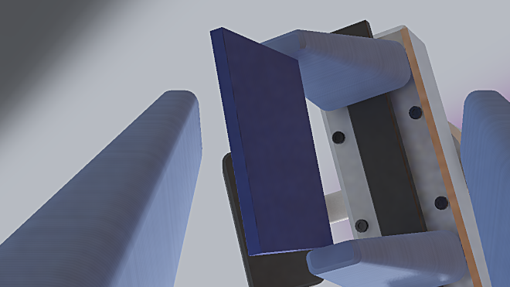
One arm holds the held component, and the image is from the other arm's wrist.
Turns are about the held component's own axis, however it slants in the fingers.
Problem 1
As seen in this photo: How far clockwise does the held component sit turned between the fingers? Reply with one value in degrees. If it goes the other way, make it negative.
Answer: 4
